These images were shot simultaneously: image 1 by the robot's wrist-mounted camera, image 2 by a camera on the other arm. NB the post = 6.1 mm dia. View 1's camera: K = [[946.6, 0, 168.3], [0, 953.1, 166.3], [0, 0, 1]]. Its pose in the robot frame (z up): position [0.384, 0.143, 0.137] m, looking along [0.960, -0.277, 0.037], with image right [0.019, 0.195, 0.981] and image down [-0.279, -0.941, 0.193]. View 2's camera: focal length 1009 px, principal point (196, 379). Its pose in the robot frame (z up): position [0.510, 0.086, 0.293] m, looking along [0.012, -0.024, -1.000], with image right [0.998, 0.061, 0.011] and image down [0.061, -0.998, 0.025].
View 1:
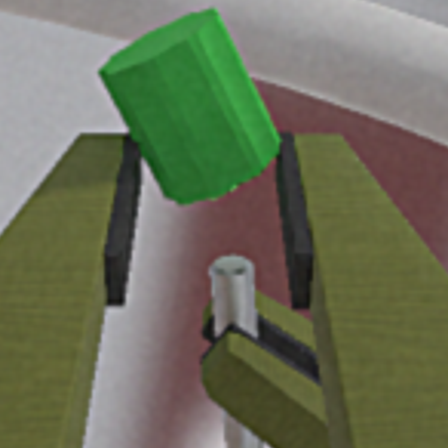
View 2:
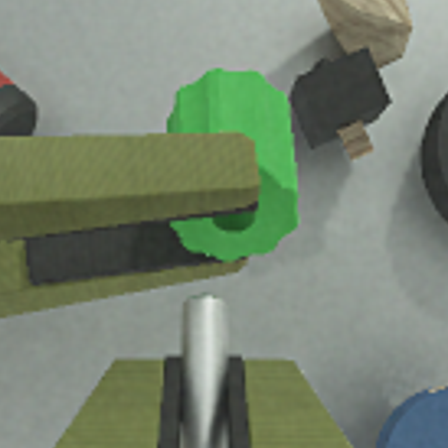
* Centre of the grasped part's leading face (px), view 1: (224, 170)
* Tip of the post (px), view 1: (231, 262)
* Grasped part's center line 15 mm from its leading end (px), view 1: (178, 79)
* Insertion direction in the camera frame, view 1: [0.09, 0.94, 0.32]
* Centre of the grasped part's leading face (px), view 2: (233, 216)
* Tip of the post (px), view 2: (204, 300)
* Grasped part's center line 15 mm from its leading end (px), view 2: (230, 145)
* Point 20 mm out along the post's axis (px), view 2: (204, 168)
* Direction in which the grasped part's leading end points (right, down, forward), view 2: [0.02, 0.80, -0.59]
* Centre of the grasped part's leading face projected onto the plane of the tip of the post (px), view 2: (234, 300)
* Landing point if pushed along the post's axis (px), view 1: (230, 250)

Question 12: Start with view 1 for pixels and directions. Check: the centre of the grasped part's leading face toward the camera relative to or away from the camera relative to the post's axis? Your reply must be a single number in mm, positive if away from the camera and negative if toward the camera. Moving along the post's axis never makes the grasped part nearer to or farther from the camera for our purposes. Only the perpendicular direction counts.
4.1

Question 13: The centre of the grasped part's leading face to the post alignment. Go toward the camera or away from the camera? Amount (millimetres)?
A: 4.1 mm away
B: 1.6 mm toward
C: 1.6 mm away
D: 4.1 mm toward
D

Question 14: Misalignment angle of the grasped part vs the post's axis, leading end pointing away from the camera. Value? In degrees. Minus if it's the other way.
1

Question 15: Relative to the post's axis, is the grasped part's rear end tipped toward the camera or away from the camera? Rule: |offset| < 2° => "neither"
neither

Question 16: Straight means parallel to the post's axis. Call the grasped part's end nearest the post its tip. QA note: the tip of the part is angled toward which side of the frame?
Right

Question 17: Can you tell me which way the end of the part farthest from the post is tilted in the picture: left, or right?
Left

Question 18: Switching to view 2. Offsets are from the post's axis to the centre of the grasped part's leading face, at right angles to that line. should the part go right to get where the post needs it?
no

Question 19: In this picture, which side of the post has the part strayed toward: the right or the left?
It has strayed toward the right.
